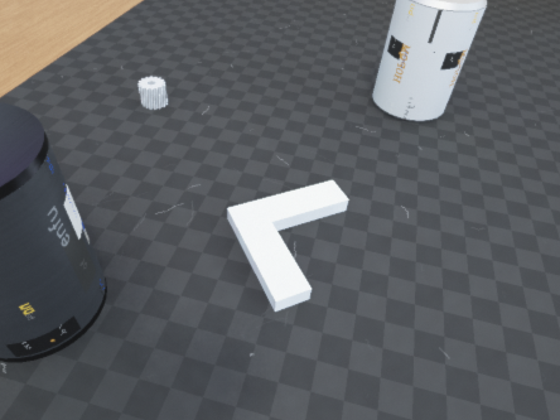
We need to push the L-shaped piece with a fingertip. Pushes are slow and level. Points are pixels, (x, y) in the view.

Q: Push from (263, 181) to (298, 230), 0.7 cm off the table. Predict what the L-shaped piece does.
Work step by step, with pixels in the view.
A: In the view, it goes mostly down.
The center of mass is at (282, 229).
The push's line passes right of the center of mass.
Pushing down, right of the center of mass, turns it clockwise.
Answer: It slides, and turns clockwise by about 15° (seen from above).
